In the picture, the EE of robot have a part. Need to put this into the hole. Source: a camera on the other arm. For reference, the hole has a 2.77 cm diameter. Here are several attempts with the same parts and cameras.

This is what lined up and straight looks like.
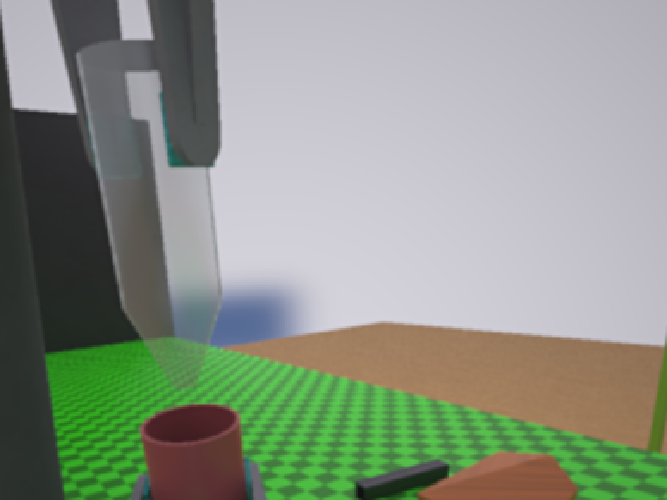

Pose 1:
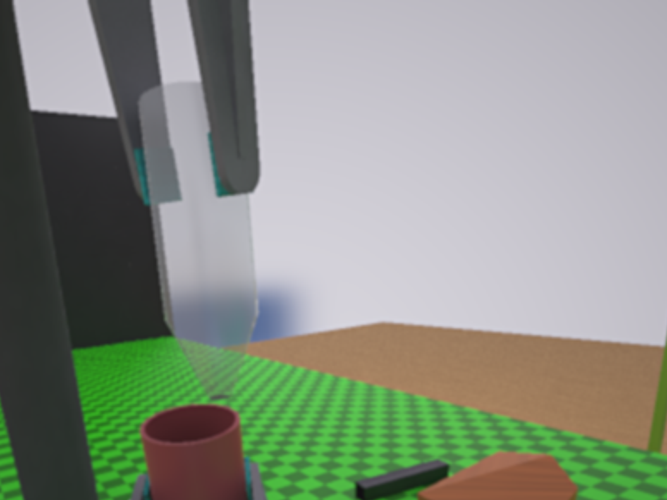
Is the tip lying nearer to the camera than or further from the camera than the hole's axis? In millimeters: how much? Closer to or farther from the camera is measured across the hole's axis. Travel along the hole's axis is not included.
1.5 mm further
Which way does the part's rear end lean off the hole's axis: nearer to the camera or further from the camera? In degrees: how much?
10 degrees further

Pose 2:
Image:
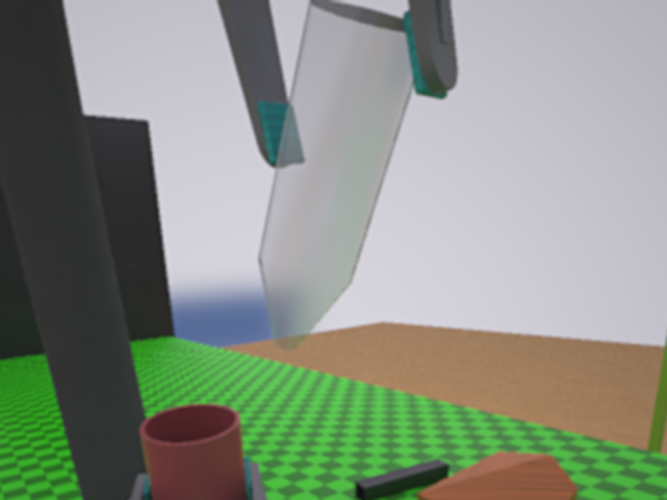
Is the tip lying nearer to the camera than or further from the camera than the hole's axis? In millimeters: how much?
8.1 mm further
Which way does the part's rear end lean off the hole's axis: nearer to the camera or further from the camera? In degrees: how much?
13 degrees nearer

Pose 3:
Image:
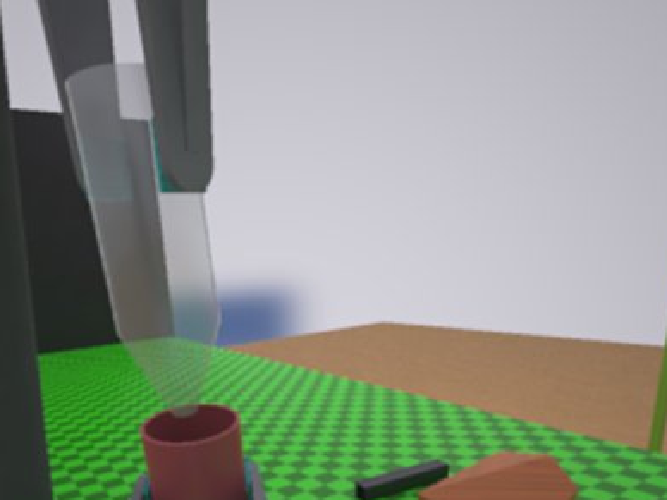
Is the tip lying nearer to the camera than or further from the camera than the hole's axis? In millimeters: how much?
8.4 mm nearer
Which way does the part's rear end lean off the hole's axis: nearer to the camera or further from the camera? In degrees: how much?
5 degrees further

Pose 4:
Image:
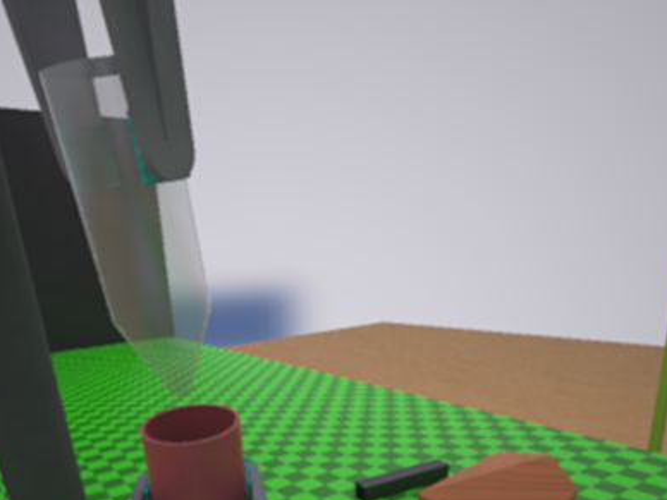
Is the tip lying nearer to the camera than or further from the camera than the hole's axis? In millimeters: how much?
2.6 mm further
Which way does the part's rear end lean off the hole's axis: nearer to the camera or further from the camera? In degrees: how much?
5 degrees nearer

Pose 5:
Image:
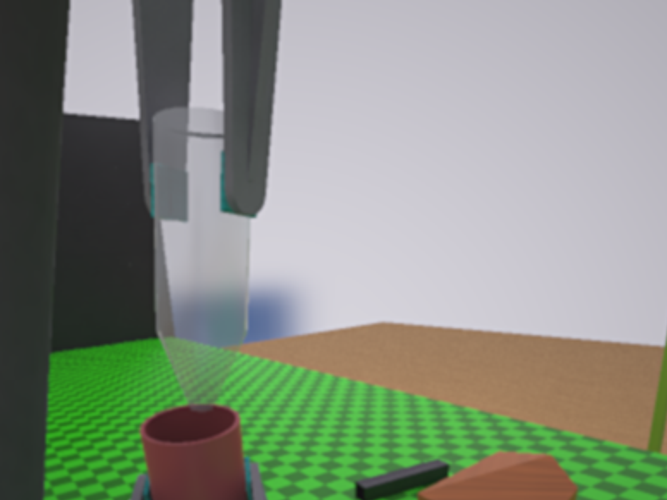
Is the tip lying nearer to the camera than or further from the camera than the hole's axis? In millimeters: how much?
6.1 mm further
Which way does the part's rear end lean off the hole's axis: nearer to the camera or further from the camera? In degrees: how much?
7 degrees further
